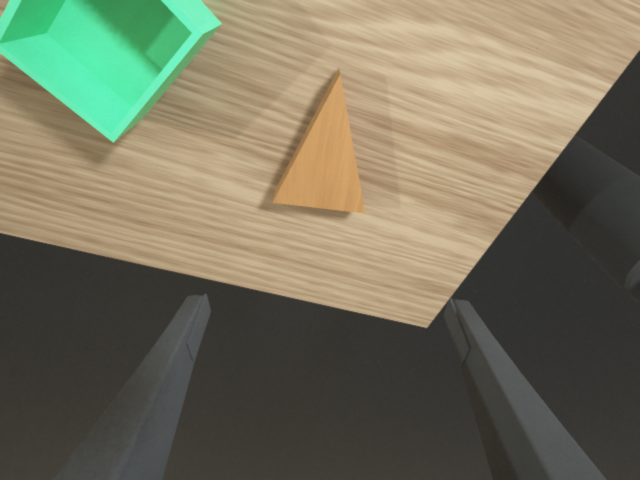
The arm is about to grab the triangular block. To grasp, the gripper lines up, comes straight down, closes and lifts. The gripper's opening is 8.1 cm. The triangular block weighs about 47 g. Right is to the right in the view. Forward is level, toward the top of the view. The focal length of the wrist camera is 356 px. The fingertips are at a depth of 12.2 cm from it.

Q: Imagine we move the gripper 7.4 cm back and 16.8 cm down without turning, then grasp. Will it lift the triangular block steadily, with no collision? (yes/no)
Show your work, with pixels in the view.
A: Open fingertips: [276, 215] and [371, 217]
Their height above the table: 1.2 cm
Way in: clear.
Between the pads: nothing. They close 0.5 cm to the side of it.
Answer: no

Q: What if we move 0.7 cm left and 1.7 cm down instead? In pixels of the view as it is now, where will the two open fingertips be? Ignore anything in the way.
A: [202, 269] and [414, 272]

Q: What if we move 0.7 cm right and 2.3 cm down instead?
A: [241, 258] and [447, 262]

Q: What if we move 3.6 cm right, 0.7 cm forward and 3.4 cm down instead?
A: [315, 229] and [515, 232]
